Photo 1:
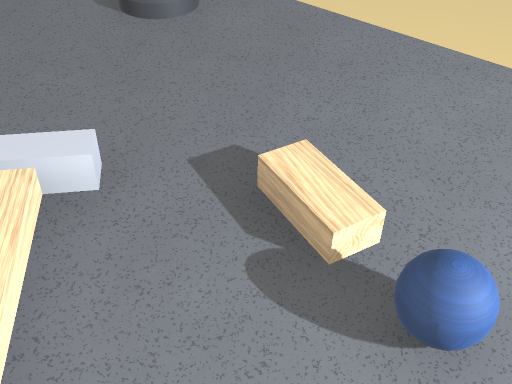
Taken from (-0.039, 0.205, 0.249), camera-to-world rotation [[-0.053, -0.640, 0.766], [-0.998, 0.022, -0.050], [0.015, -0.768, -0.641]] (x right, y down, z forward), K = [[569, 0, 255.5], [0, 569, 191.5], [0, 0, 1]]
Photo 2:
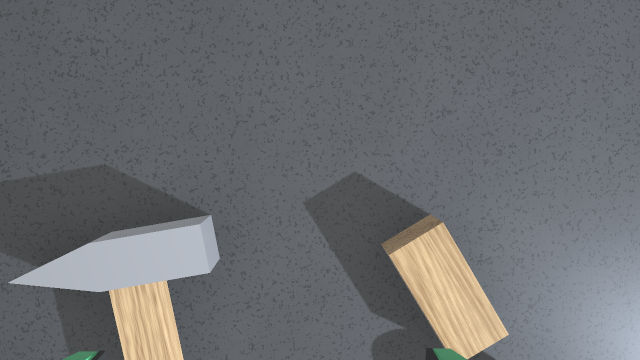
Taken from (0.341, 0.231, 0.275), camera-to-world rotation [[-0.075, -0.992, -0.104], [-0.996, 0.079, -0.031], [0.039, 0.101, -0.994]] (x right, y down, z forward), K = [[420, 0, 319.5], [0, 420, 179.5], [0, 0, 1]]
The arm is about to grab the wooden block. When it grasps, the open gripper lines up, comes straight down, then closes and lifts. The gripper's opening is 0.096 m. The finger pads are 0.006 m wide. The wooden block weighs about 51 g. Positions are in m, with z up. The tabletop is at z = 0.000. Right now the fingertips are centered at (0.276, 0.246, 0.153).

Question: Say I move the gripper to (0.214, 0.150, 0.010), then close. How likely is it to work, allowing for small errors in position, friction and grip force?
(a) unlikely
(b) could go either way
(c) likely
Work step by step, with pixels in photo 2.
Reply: Open fingertips: (368, 319) and (510, 319)
Their height above the table: 0.010 m
Way in: clear.
The fingers overlap it by 0.016 m from their tips.
Width at the pads: 0.044 m
Once gripped, the pads press on it about 20° from head-on.
Weight: about 51 g
Center of mass: (442, 287), 0.027 m horizontally from the middle of where it's gripped
The pads can hold that.
Answer: c
